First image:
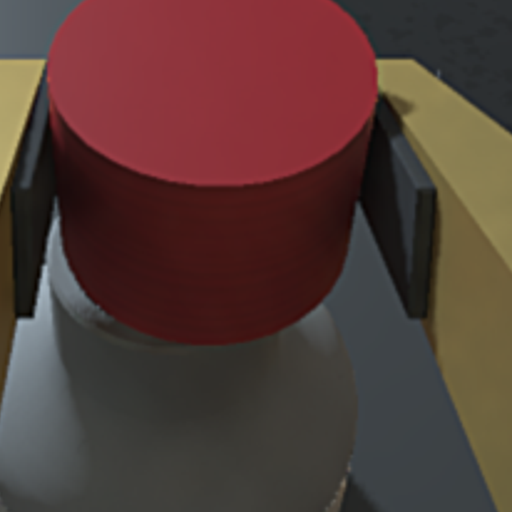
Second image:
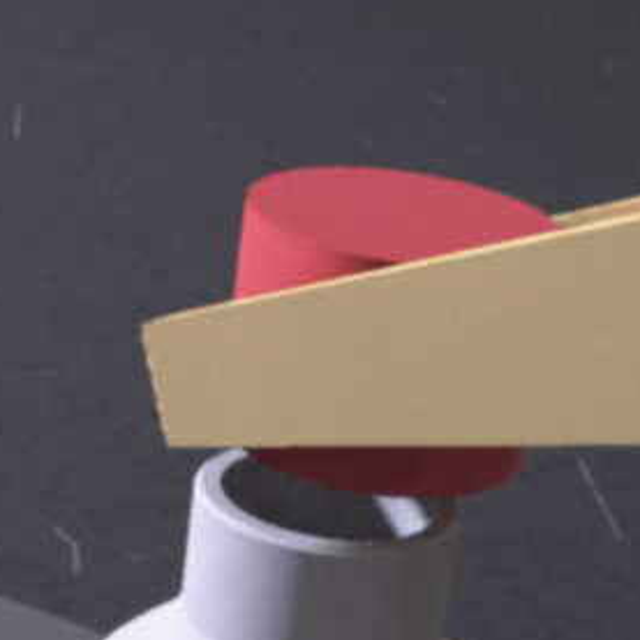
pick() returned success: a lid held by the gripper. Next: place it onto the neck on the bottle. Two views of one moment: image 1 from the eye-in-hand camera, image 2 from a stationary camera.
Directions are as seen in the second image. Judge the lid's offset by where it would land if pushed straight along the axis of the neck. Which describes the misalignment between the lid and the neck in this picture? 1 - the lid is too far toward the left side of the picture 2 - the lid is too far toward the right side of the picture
2
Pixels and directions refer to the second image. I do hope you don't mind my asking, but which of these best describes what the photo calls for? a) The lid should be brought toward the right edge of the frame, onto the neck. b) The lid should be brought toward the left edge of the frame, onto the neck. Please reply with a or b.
b
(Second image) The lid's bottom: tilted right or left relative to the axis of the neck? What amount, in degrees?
0 degrees
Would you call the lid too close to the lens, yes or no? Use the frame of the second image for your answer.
No
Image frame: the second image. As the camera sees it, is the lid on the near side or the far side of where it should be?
the far side
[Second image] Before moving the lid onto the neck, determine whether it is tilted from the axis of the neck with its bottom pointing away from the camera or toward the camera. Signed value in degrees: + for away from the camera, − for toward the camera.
0
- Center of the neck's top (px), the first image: [168, 246]
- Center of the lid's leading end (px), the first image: [203, 223]
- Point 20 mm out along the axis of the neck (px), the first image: [170, 142]
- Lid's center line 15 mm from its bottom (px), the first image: [207, 141]
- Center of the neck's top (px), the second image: [329, 492]
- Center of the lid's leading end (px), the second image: [372, 435]
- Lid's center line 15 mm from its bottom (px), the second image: [390, 318]
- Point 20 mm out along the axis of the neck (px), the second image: [351, 337]
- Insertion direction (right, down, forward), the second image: [-0.13, 0.89, 0.43]
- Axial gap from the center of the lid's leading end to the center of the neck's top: 7.2 mm
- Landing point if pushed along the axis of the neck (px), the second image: [364, 489]
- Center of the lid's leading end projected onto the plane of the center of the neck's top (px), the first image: [202, 258]
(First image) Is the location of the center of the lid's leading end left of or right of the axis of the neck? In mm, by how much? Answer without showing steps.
4.6 mm right
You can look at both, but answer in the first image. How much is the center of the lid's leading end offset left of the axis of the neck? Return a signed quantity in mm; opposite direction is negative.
-4.6
